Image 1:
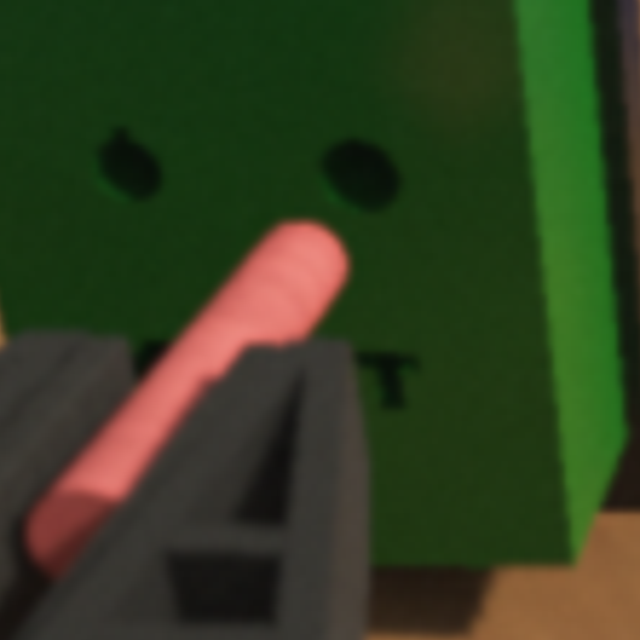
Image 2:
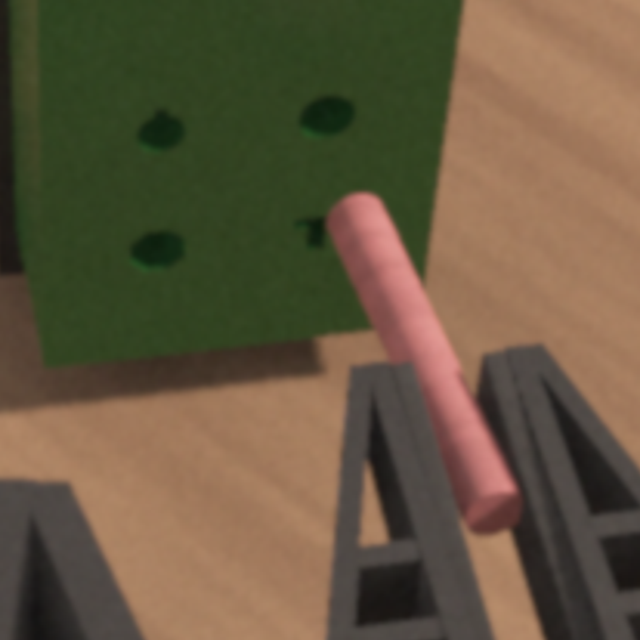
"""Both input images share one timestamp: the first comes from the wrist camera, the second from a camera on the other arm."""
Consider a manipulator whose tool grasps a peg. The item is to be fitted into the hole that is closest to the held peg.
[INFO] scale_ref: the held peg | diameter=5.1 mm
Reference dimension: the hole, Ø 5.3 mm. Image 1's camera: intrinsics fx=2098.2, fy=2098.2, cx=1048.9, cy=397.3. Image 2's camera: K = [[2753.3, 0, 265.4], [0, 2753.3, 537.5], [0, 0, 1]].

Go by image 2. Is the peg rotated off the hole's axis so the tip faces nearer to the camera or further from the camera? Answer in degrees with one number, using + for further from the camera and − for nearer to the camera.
4
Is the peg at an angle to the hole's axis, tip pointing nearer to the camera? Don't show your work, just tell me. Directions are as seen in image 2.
no
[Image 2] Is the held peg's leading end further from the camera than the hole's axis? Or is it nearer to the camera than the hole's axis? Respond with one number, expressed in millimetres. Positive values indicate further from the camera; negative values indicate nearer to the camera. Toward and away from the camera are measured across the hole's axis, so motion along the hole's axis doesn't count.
0.7
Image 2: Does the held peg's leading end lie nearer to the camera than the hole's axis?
no
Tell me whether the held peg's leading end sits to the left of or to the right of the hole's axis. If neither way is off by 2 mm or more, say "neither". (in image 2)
neither
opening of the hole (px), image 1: x=359, y=176
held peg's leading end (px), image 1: x=302, y=263
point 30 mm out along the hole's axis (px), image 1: x=188, y=395
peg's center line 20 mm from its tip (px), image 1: x=203, y=390
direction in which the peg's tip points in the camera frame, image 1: [-0.07, -0.39, 0.92]
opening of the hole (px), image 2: x=327, y=117
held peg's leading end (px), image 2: x=355, y=217
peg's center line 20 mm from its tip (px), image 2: x=426, y=369
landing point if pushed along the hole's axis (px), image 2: x=327, y=122
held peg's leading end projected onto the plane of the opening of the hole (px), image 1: x=361, y=186
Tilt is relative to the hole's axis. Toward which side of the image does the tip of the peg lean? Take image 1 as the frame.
Left
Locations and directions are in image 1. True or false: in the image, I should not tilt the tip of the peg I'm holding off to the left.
True
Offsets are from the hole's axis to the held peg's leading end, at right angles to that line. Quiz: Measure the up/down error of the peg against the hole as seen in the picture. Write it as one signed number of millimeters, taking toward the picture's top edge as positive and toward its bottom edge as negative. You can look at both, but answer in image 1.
-0.7 mm
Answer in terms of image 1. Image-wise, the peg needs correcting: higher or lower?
Higher
